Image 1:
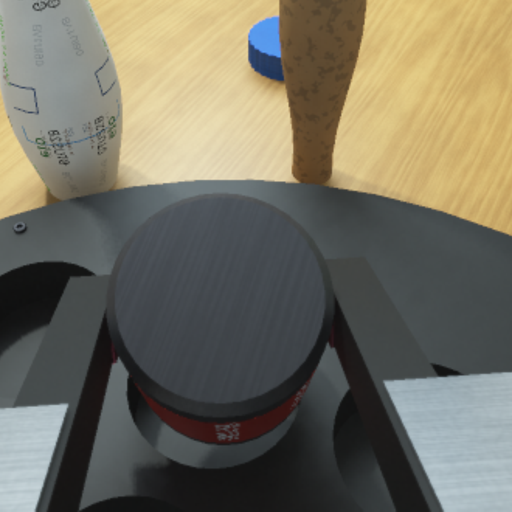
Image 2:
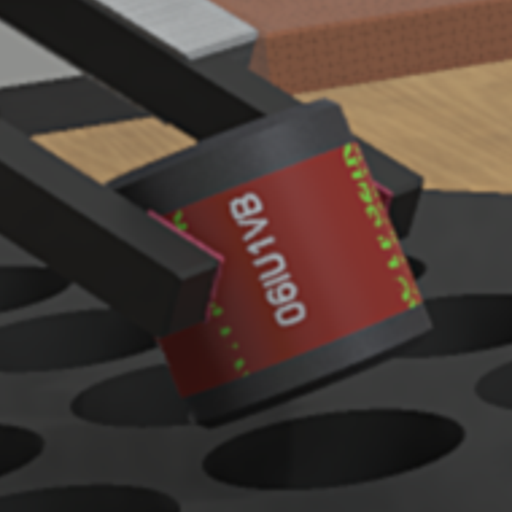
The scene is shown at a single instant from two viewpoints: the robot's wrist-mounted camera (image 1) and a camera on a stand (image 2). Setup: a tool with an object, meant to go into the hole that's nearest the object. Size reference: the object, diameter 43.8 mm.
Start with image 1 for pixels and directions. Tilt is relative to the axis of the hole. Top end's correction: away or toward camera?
away

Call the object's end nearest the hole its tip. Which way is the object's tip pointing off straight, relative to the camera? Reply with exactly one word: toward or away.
away

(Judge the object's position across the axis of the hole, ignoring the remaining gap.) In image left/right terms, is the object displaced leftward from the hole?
No

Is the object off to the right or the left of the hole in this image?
The right
